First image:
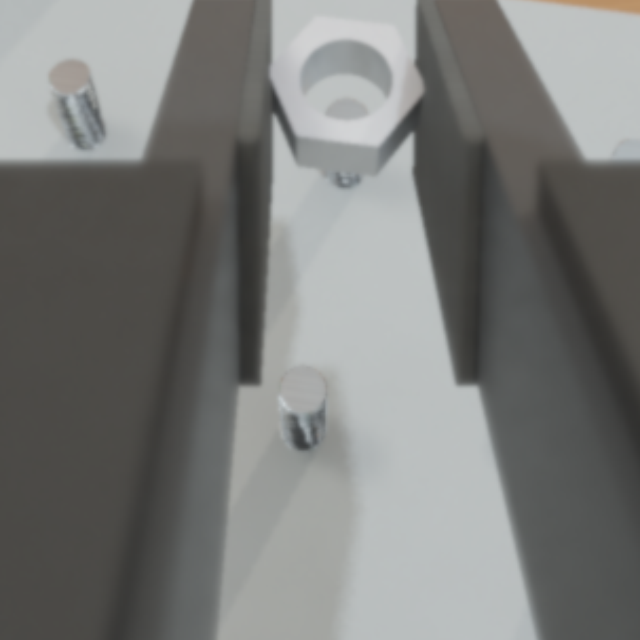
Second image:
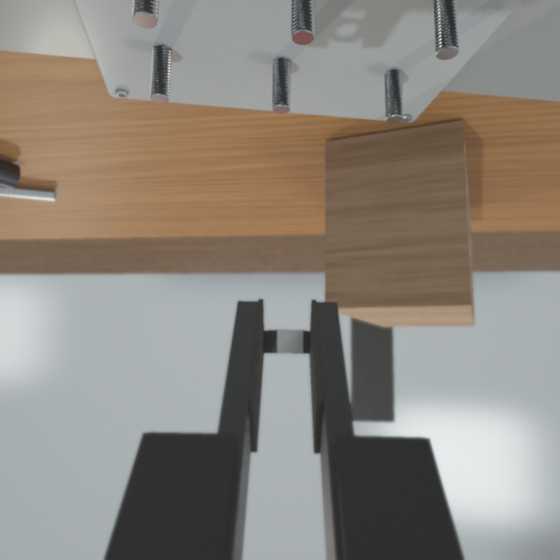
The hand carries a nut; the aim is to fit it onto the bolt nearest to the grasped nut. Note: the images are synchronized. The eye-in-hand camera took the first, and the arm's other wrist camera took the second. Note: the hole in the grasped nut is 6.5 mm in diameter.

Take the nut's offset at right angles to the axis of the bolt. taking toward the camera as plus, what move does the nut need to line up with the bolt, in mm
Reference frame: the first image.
-1.4 mm

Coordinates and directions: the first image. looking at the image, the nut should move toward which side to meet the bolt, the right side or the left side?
the left side

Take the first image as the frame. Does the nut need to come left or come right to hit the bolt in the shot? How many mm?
Left, 3.1 mm
